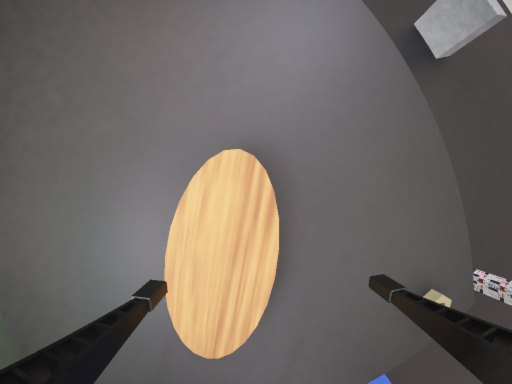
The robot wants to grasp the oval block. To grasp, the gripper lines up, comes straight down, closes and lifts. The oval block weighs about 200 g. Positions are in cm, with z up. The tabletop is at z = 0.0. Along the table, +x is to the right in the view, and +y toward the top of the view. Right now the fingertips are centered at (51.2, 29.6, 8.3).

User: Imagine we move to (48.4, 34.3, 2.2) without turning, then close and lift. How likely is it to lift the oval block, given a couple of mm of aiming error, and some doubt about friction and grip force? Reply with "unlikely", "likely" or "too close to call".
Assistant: too close to call
